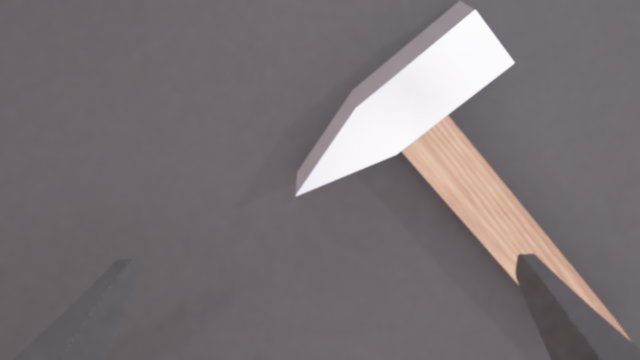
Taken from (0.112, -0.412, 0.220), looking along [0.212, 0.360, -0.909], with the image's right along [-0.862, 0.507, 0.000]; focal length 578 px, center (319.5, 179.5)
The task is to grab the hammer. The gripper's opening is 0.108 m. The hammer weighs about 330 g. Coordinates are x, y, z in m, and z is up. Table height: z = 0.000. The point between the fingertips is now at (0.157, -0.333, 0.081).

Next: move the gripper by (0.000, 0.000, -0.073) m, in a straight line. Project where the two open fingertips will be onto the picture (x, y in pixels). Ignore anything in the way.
(188, 166) and (459, 162)

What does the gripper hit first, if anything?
The hammer
